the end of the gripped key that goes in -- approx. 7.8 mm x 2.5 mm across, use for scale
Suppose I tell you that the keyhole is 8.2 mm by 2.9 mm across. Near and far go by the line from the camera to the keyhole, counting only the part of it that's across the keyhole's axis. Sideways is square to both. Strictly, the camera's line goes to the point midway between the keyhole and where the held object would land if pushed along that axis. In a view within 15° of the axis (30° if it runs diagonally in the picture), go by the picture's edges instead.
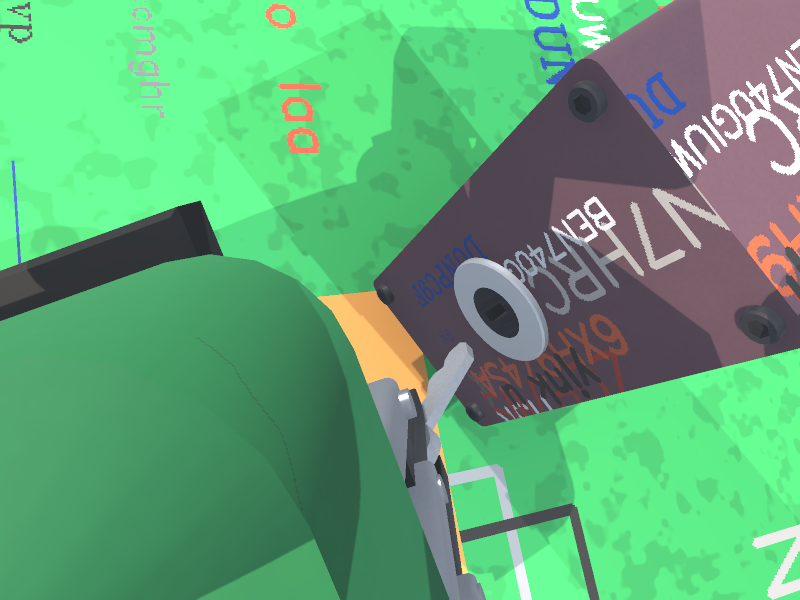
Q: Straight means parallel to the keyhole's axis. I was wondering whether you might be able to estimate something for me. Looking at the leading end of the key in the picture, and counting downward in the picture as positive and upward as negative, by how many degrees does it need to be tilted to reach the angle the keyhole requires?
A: +18°
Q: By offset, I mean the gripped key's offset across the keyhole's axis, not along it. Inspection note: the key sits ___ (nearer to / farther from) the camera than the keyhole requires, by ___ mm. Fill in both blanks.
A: Farther from, 5.8 mm
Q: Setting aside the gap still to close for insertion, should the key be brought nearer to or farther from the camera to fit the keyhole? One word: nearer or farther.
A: nearer
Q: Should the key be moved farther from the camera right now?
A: No
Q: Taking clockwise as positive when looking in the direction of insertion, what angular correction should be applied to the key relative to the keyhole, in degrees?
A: -20°
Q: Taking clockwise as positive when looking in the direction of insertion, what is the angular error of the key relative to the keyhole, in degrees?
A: 20°
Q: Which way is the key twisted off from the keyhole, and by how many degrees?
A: Clockwise, 20°
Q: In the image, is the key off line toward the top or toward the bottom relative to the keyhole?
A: Toward the bottom
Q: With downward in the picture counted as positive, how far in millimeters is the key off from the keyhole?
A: +1.5 mm
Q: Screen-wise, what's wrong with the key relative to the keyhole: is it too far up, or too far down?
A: It's too far down on the screen.
